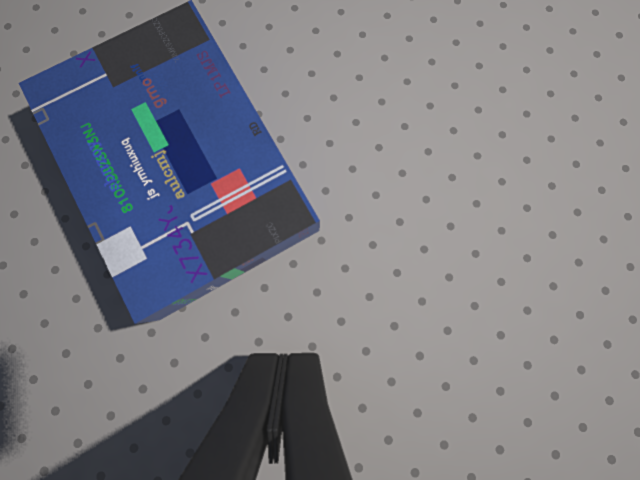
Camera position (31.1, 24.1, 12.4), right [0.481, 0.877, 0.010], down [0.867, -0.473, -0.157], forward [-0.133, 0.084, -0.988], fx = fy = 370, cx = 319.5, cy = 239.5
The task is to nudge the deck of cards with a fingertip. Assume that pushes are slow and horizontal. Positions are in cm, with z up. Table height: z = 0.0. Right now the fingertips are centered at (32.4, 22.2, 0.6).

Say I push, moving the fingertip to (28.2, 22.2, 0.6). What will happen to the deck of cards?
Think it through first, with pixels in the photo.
The push goes from (284, 366) to (222, 246).
In the photo, it goes mostly up.
The center of mass is at (175, 160). Projected to the push's height, it's at (178, 163).
The push's line passes through the center of mass.
Pushing up, through the center of mass, slides it with almost no turn.
Answer: It slides along with almost no turn.

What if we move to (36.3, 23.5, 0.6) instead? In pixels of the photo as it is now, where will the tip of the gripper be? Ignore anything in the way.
(383, 465)

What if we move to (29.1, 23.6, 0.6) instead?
(274, 250)

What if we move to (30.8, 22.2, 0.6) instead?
(259, 318)

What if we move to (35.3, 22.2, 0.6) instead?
(329, 455)
